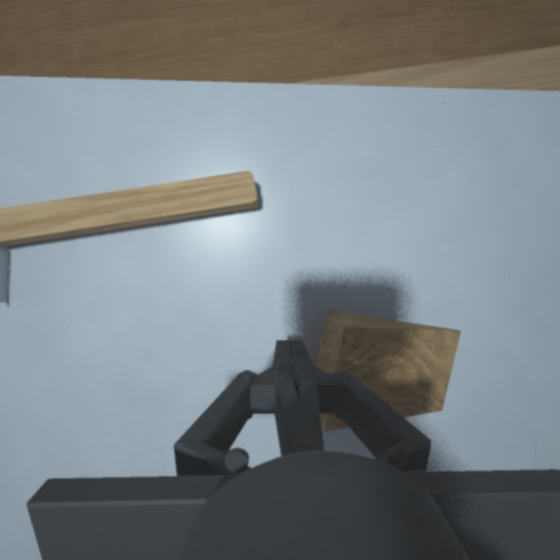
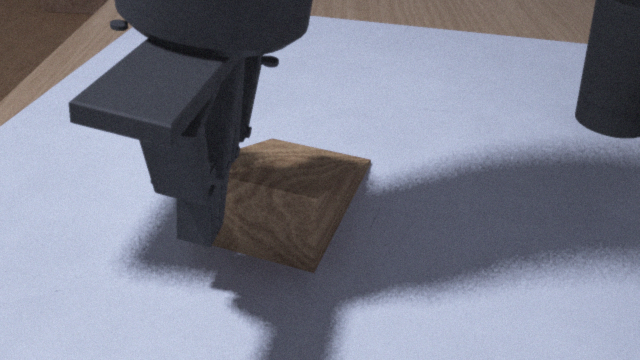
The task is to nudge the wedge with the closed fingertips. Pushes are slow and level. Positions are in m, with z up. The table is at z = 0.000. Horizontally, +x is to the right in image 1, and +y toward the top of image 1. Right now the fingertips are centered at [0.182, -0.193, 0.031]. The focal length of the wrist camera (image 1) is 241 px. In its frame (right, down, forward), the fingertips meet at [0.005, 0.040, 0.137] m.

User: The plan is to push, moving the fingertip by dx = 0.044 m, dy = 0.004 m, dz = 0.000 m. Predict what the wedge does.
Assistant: It slides, and turns clockwise by about 15° (seen from above).
